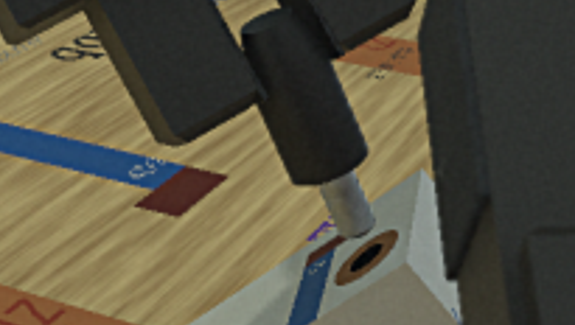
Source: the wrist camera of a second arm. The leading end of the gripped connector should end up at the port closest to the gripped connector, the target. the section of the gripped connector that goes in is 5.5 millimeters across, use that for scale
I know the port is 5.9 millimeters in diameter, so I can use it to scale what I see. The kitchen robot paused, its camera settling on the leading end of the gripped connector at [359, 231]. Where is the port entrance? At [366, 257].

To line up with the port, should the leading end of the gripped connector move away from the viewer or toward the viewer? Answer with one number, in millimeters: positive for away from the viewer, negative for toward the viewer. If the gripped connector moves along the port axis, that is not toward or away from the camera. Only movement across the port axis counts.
-0.1
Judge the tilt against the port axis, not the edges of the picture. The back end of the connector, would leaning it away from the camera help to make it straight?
Yes
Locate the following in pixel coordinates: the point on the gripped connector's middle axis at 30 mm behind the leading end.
[275, 43]
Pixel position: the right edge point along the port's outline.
[382, 244]
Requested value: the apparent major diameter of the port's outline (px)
42 px
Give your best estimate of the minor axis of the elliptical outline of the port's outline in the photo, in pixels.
13 px
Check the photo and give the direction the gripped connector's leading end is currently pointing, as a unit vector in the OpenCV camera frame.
[0.41, 0.87, 0.27]
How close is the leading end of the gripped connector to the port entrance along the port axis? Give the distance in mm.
3.5 mm
